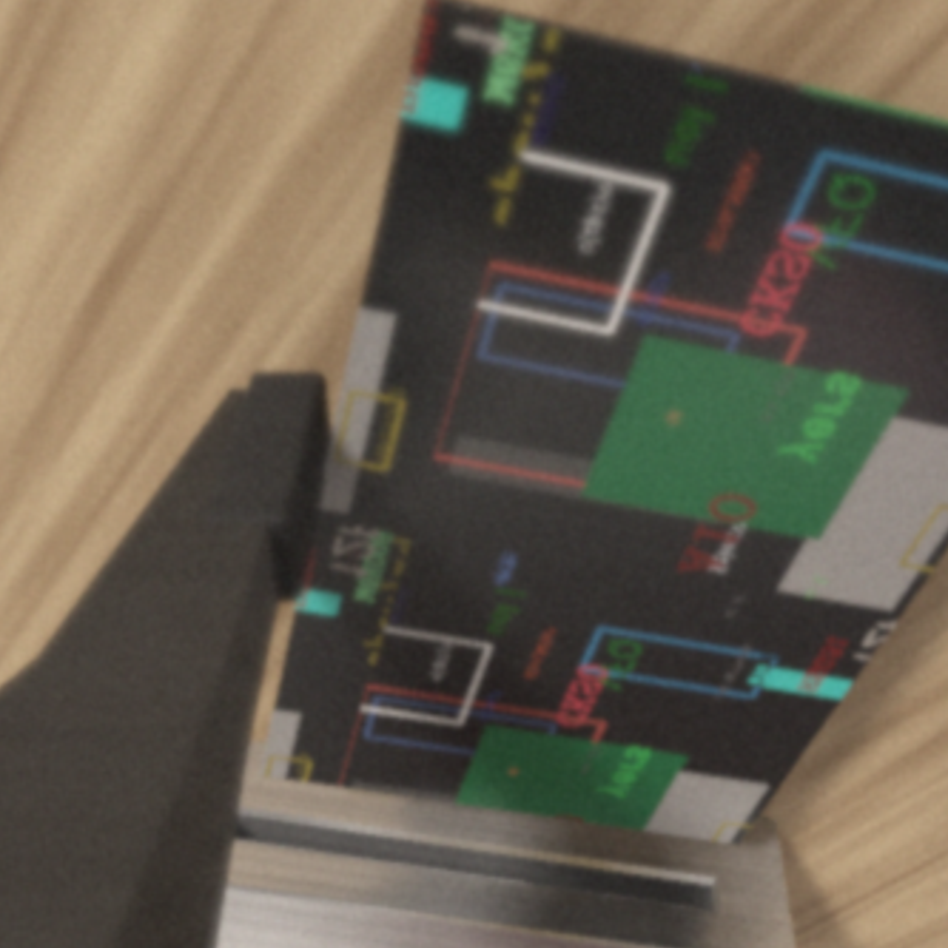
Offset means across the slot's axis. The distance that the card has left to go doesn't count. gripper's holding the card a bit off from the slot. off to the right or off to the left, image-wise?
to the right
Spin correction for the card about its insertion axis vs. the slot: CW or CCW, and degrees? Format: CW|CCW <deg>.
CW 4
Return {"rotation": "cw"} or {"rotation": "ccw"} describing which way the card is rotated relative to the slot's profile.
{"rotation": "ccw"}
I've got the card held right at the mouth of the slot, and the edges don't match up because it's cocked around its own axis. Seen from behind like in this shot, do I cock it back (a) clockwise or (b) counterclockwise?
a
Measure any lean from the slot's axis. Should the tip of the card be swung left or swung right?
It should be swung right.
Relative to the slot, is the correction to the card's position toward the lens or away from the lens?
Toward the lens
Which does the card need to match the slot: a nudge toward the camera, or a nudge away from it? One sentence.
It needs a nudge toward the camera.
